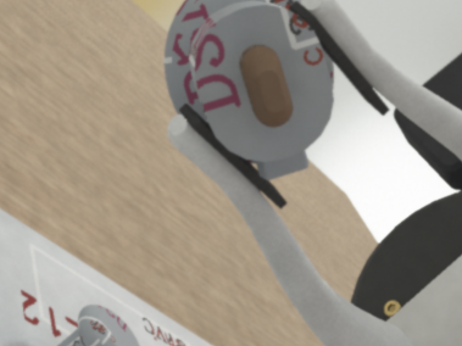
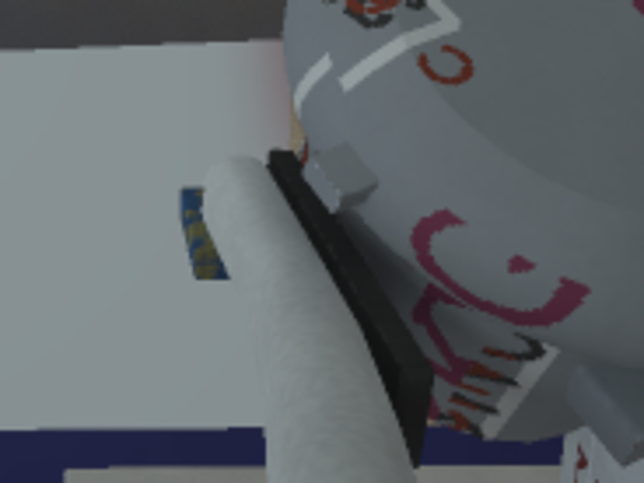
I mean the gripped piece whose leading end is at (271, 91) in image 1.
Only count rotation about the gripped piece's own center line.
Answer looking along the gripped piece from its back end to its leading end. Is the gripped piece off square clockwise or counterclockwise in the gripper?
Counterclockwise
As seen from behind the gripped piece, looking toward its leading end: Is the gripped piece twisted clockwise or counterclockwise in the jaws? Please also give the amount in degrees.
Counterclockwise, 26 deg
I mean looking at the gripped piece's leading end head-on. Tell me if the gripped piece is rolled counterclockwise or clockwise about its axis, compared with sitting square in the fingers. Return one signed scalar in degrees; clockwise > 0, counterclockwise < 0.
26
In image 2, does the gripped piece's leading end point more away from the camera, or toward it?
Away
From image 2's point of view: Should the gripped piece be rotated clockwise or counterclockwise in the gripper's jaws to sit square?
Clockwise
